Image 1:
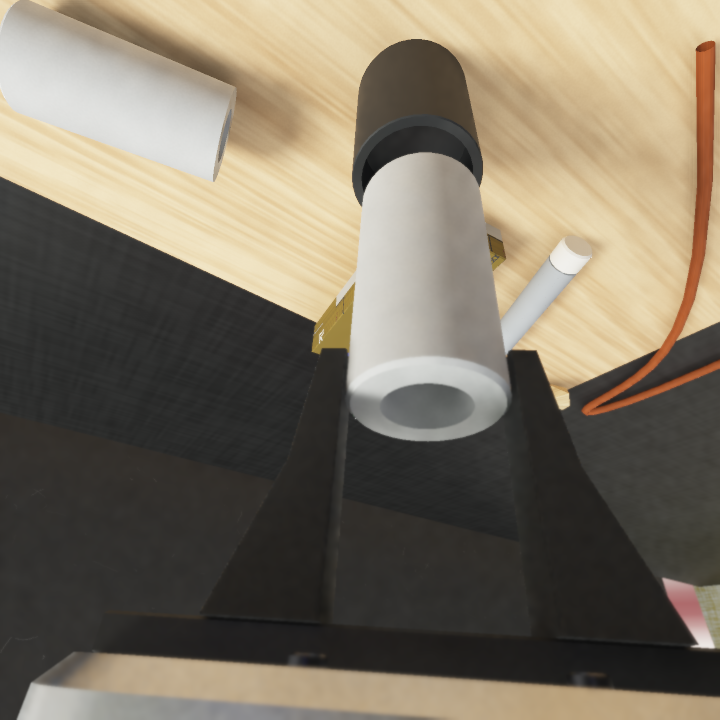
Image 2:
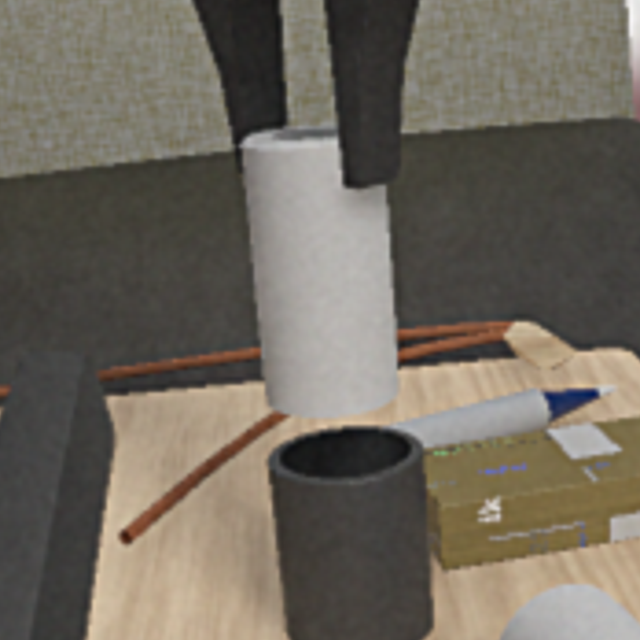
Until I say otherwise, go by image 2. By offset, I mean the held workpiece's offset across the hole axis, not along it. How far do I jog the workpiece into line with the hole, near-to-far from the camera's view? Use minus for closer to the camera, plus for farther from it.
+1 mm
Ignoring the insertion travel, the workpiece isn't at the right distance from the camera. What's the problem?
It's too close to the camera.
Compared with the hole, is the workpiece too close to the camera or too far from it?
Too close
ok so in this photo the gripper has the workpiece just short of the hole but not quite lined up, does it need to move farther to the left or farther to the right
farther to the right
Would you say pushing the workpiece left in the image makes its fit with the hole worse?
Yes
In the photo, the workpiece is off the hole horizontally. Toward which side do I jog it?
The right side
